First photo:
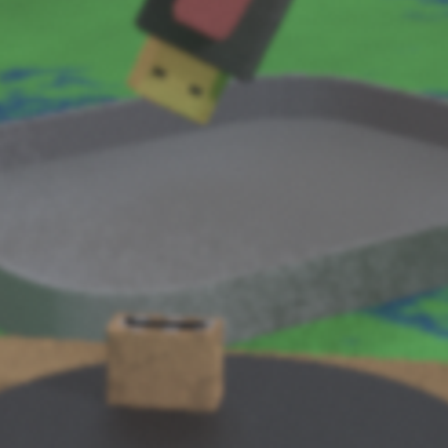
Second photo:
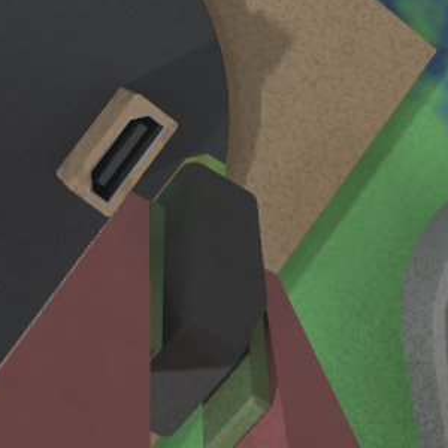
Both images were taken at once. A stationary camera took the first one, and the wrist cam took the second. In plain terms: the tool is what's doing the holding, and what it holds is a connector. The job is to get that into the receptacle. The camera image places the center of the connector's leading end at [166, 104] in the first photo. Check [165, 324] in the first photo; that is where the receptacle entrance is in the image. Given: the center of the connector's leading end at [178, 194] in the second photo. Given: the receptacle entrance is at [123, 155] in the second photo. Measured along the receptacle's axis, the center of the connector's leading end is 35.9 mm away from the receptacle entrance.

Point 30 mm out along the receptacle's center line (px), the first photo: [166, 142]
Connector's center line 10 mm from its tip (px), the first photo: [195, 44]
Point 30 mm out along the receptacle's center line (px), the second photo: [167, 187]
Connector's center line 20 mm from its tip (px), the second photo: [177, 293]
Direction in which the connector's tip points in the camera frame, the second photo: [-0.01, -0.41, 0.91]
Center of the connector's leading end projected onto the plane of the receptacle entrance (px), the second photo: [123, 155]
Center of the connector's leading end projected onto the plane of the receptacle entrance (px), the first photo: [164, 324]

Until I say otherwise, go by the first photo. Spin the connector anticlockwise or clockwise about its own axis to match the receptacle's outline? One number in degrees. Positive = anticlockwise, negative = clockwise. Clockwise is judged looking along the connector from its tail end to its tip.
-7

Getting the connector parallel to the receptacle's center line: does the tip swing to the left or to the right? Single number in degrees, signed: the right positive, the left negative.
+26
